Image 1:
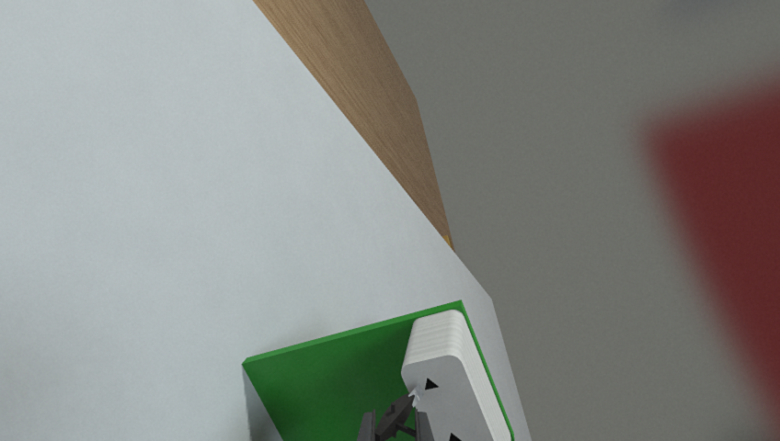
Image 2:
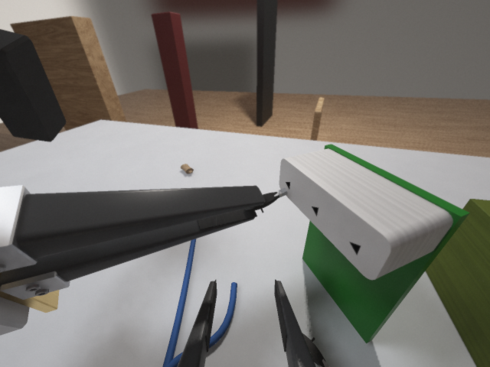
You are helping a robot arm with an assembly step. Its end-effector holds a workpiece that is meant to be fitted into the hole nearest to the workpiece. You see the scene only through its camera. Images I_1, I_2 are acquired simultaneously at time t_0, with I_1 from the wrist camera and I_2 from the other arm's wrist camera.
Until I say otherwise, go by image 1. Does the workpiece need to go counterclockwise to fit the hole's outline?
Yes
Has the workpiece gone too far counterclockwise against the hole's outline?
No
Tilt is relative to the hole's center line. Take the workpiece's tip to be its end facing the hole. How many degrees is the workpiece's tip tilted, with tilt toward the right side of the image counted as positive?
22°
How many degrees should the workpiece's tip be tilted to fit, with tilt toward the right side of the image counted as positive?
-22°
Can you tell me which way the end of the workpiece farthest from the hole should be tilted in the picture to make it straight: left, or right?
Right
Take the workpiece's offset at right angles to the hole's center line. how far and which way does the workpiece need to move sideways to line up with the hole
4.0 mm right
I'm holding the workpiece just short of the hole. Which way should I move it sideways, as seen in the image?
Right.
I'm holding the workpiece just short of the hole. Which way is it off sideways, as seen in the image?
Left.
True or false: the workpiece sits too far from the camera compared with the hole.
True
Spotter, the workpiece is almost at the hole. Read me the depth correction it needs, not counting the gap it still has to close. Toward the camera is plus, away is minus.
+2.1 mm
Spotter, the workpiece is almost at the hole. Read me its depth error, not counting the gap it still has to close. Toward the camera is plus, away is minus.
-2.1 mm
